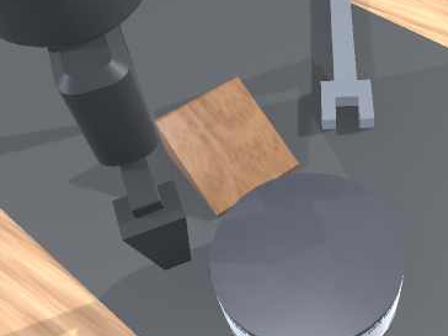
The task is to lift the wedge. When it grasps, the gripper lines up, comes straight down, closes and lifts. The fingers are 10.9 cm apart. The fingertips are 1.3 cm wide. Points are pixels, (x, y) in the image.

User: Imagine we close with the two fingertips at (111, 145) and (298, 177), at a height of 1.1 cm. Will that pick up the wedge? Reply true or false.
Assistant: false
